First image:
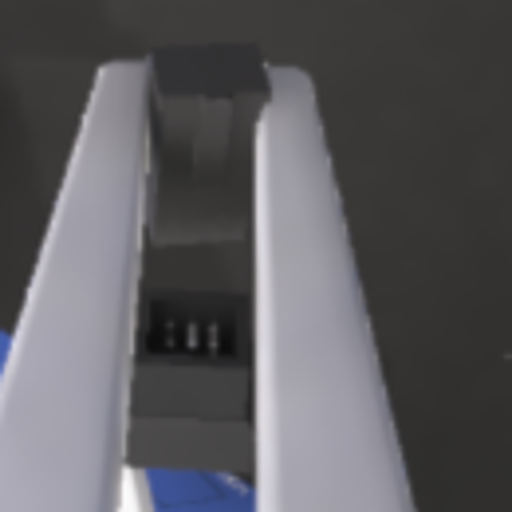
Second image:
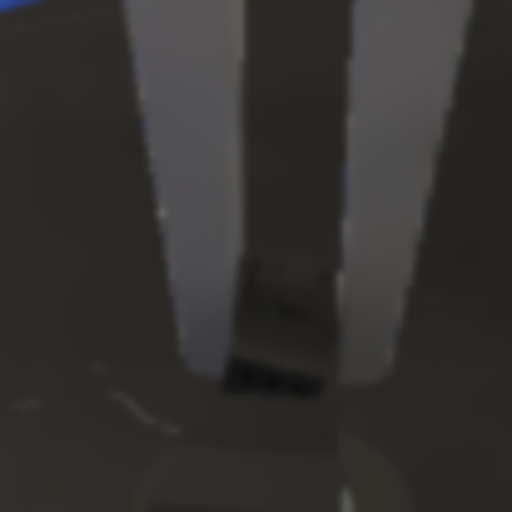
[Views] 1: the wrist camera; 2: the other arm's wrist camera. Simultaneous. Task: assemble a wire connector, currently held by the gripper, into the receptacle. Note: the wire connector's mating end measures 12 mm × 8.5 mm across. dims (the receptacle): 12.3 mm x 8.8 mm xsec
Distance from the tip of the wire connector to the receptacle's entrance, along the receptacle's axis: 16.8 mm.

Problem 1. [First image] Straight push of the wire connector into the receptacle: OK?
No. Swing the wire connector's tail end 2.8 degrees left and 2.1 degrees toward the camera, pivoting on its tip. Roll it 10.9 degrees clockwise, as seen from its tail end. Shift the wire connector 0.7 mm right and 4.6 mm toward the camera. Then slide it straight in.

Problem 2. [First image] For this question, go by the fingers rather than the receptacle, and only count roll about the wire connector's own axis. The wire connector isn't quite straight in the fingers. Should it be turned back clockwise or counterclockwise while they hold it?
It should be turned back clockwise, 11.0 degrees.

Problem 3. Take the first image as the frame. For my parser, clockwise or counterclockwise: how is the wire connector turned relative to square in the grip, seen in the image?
counterclockwise

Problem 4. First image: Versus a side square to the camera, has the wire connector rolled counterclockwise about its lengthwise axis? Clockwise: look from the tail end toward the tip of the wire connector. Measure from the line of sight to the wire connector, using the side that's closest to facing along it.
yes
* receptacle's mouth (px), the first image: (192, 327)
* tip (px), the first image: (192, 219)
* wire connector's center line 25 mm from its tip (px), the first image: (208, 77)
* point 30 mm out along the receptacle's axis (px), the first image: (200, 178)
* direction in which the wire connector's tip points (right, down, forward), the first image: [-0.08, 0.81, 0.58]
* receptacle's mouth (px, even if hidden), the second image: (263, 441)
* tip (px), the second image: (269, 394)
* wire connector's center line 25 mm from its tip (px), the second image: (295, 298)
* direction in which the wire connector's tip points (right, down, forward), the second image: [-0.15, 0.49, -0.86]
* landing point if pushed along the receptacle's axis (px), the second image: (256, 475)
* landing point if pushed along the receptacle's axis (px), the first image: (188, 299)
